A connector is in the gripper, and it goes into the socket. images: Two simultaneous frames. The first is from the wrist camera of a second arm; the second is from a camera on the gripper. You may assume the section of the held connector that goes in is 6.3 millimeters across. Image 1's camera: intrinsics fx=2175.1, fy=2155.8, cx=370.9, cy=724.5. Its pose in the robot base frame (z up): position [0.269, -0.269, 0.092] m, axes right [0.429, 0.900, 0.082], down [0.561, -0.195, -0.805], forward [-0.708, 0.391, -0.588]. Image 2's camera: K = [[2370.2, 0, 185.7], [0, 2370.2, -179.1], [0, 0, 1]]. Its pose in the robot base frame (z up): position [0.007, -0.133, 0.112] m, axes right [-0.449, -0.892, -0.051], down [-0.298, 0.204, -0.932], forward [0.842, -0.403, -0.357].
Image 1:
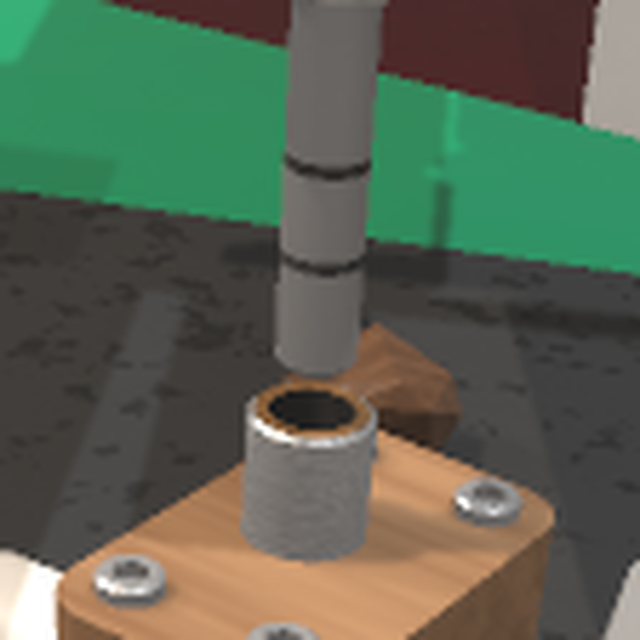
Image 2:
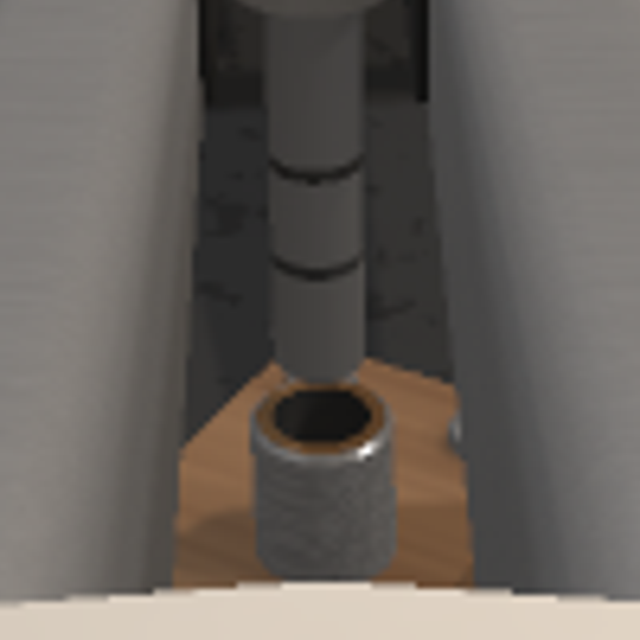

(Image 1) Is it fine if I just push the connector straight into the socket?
Yes. It's lined up and straight, so guide it straight in.
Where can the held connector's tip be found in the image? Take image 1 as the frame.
[315, 366]
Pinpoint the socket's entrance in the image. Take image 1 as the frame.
[312, 410]
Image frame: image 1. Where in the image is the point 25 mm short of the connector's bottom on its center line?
[334, 49]
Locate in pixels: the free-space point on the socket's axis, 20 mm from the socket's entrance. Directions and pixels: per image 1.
[330, 168]
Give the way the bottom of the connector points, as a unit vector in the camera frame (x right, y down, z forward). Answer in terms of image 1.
[-0.07, 0.81, 0.59]
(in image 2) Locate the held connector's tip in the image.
[319, 366]
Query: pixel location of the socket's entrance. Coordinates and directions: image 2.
[321, 415]
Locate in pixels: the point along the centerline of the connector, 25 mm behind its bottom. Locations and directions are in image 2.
[313, 48]
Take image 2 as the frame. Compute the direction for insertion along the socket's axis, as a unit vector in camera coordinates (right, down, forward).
[0.05, 0.93, 0.36]
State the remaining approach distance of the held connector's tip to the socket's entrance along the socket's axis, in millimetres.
4.0 mm
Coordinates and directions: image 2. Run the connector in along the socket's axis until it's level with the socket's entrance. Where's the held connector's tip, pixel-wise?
[321, 414]
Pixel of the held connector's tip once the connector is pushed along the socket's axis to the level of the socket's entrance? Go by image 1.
[312, 411]
